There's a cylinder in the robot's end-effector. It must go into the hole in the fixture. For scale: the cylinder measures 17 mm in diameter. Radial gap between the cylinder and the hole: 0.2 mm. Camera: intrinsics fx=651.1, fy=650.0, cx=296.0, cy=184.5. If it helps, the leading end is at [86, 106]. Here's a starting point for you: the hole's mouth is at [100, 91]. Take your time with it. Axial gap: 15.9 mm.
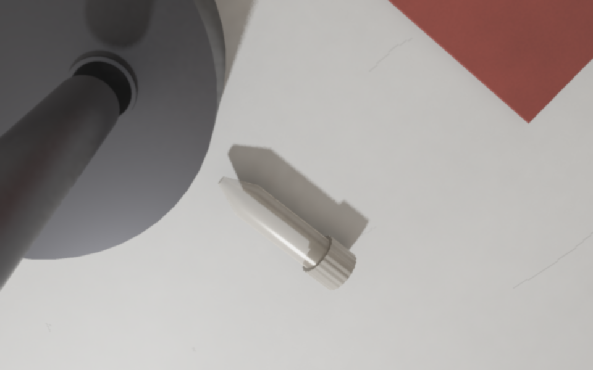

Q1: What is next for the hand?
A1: It's lined up and straight, so push it straight in.
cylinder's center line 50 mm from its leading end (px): [19, 182]
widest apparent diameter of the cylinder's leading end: 68 px
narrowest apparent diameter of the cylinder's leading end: 60 px
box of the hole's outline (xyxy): [69, 61, 131, 120]
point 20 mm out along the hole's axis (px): [82, 112]
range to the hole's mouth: 19.5 cm
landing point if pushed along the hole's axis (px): [100, 90]
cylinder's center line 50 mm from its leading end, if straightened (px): [20, 183]
